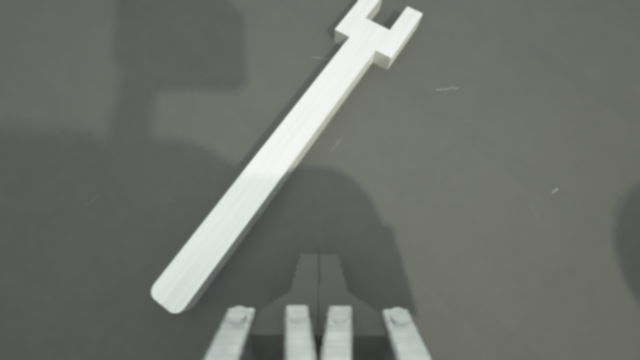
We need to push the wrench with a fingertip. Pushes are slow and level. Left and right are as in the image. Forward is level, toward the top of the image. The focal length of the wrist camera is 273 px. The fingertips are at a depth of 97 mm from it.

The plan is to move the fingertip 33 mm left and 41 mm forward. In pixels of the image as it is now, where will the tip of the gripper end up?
(236, 158)

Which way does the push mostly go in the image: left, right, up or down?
up

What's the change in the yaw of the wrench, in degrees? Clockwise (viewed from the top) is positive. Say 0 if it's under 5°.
19
